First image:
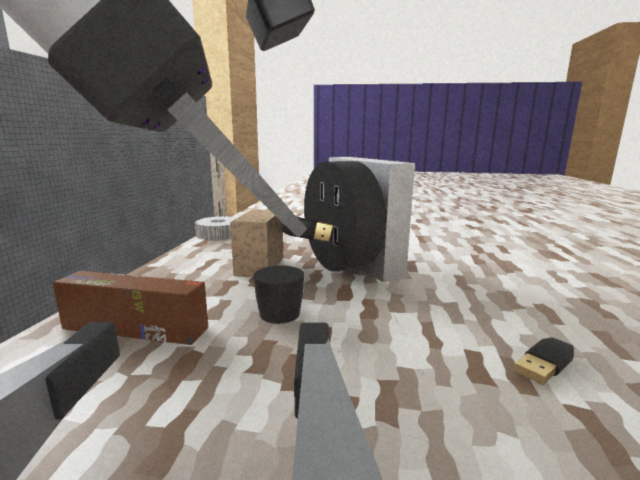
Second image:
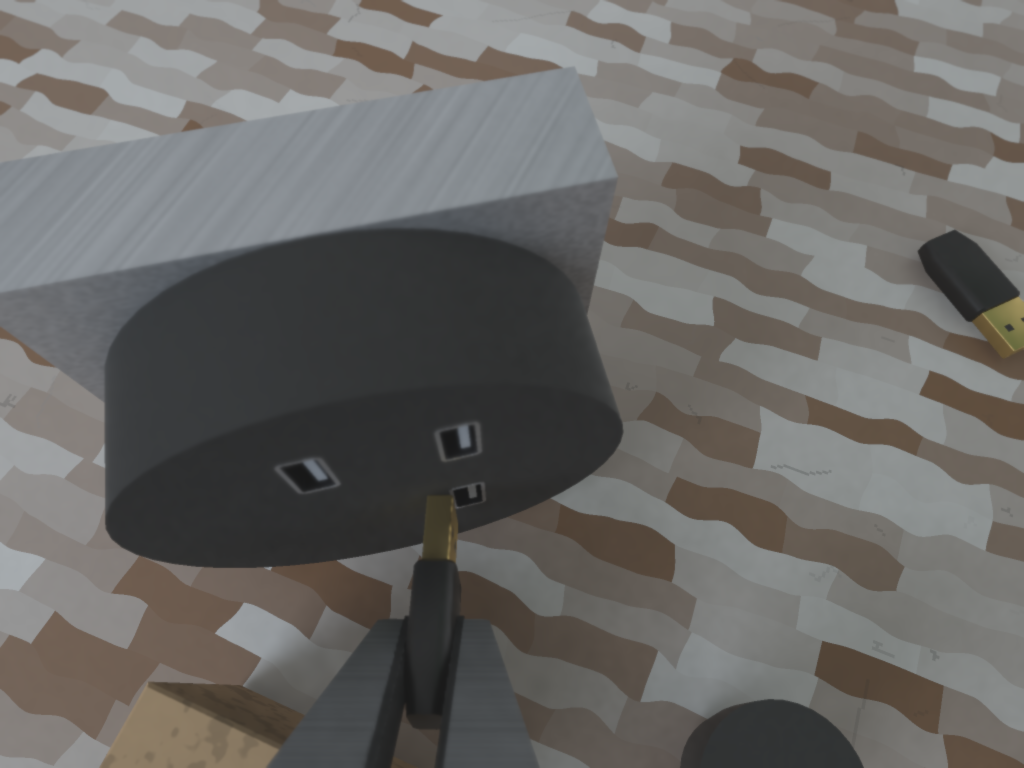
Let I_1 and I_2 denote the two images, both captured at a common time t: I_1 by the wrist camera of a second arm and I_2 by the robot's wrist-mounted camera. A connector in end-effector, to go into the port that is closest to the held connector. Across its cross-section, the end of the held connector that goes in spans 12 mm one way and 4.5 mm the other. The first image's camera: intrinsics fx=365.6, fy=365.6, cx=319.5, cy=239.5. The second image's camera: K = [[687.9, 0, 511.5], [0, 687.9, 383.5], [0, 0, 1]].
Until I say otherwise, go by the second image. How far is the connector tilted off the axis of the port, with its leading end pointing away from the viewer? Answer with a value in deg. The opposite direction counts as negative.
13

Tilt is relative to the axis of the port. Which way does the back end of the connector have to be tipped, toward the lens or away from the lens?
Away from the lens

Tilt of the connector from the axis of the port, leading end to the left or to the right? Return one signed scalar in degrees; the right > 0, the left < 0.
14

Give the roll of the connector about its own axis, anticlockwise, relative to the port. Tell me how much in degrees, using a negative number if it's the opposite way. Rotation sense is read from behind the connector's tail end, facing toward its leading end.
0

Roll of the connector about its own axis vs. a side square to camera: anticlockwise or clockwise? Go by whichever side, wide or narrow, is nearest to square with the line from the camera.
Anticlockwise
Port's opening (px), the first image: [335, 236]
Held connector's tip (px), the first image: [330, 232]
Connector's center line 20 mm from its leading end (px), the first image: [303, 228]
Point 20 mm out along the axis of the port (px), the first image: [310, 239]
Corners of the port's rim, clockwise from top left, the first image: [334, 226], [337, 228], [337, 245], [333, 243]
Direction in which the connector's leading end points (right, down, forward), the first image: [0.95, 0.16, 0.28]
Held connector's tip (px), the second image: [443, 510]
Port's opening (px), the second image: [468, 495]
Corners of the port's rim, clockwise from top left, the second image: [452, 489], [481, 483], [482, 501], [457, 507]
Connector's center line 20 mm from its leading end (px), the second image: [435, 621]
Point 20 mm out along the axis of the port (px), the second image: [493, 606]
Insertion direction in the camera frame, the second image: [-0.24, -0.89, 0.40]
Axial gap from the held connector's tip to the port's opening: 2 mm
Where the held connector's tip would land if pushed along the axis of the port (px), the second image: [441, 500]
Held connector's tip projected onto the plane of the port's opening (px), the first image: [332, 232]

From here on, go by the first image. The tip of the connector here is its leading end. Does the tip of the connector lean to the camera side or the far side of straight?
It leans to the camera side, by 10°.

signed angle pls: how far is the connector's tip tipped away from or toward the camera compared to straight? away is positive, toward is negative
-10°
